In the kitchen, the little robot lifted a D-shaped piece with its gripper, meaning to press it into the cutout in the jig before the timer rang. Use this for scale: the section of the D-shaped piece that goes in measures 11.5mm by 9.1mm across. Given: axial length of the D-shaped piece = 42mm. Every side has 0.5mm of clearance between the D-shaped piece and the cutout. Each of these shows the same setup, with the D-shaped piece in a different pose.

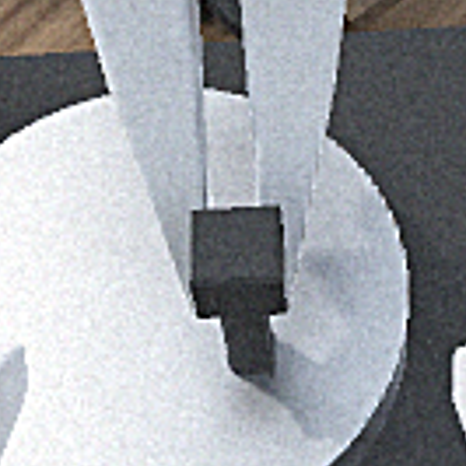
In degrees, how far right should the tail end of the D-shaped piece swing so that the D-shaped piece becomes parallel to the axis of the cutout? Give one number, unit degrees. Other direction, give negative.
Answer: 0

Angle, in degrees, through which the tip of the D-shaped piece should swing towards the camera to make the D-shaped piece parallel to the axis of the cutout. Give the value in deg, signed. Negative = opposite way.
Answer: 0

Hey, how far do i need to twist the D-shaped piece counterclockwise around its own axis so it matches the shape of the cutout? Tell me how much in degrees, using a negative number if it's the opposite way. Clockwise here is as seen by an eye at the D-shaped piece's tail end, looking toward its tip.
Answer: 0
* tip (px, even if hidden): [255, 350]

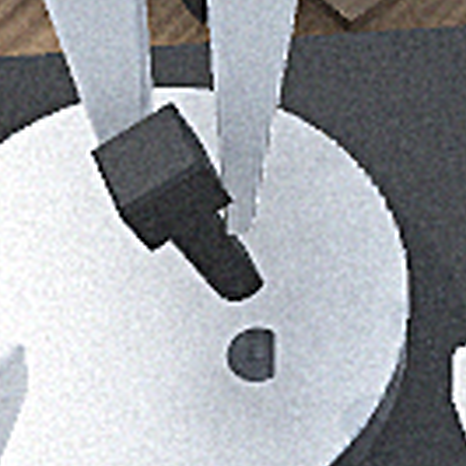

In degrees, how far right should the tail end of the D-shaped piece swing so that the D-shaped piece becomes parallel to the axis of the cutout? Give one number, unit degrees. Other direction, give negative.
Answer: +16

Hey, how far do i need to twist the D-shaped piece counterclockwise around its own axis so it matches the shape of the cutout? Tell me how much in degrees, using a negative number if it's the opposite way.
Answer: -23
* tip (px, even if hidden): [240, 275]
